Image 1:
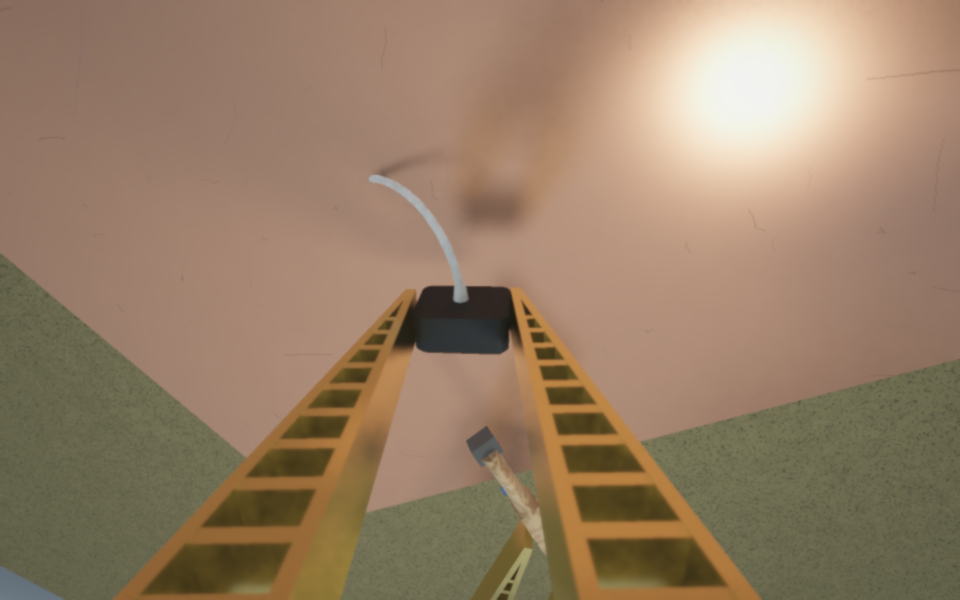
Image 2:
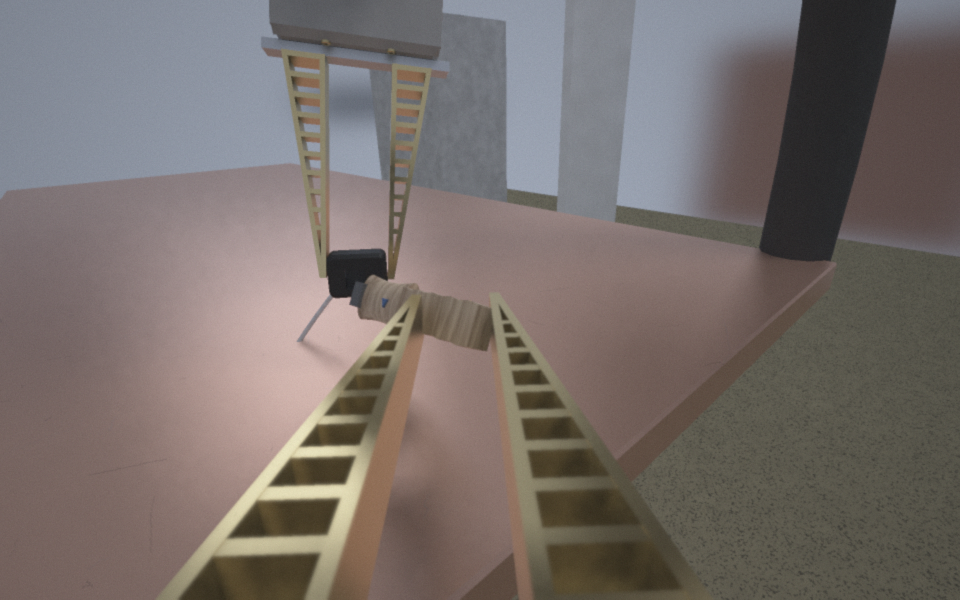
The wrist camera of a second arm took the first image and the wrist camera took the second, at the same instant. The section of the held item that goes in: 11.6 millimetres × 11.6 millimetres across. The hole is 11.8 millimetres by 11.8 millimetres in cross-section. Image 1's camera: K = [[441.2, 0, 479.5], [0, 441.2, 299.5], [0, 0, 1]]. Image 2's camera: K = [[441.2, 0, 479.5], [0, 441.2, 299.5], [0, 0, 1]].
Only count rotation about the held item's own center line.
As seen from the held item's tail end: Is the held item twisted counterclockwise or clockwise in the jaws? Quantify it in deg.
22.3 degrees clockwise
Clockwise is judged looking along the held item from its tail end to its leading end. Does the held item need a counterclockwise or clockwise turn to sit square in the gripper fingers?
counterclockwise
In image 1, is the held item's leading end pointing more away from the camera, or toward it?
toward
